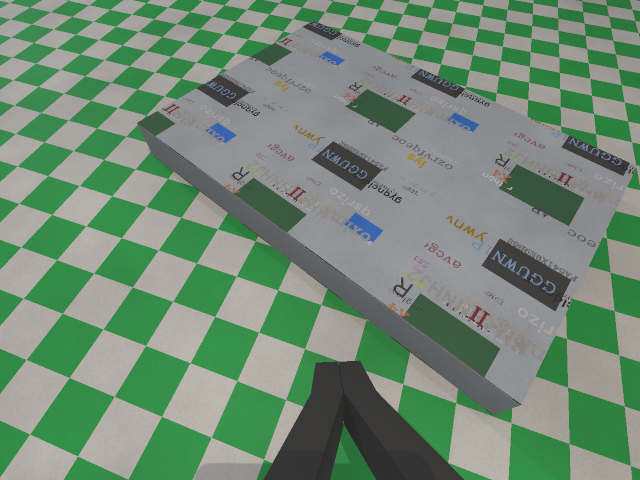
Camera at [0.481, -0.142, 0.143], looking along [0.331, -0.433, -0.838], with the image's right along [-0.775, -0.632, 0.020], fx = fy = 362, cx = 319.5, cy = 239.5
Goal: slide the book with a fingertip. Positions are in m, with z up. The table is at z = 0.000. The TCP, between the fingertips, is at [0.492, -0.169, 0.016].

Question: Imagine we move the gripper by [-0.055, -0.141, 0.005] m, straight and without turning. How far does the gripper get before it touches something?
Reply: About 0.024 m

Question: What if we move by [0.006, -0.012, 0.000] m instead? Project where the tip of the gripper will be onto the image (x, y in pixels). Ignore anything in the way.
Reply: [347, 338]
